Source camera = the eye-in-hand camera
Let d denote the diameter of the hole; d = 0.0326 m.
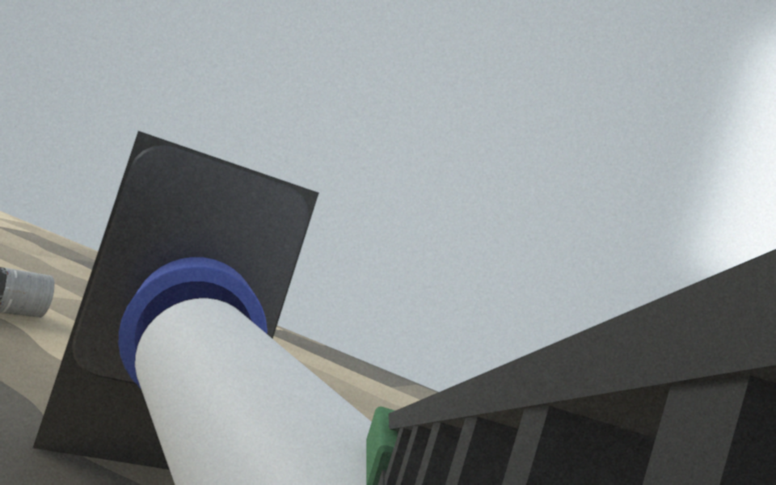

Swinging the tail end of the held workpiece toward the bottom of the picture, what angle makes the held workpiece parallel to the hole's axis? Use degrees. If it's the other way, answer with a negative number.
-3.9

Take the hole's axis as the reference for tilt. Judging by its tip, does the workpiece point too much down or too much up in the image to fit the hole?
up

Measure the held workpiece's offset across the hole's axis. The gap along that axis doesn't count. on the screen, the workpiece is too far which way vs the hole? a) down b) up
a

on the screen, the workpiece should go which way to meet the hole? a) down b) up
b

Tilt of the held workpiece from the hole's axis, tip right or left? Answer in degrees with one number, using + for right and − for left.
-11.0

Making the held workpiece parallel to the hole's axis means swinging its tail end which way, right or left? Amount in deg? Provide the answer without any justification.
Left, 11.0°

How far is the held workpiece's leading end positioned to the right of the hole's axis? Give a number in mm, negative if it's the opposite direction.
1

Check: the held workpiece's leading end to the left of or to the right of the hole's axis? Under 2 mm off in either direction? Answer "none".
none
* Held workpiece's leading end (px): (198, 355)
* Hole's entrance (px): (195, 336)
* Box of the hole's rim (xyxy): [134, 281, 252, 391]
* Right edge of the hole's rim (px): (253, 332)
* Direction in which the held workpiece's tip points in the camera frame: [-0.50, -0.12, 0.86]
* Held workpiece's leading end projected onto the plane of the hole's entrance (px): (198, 347)
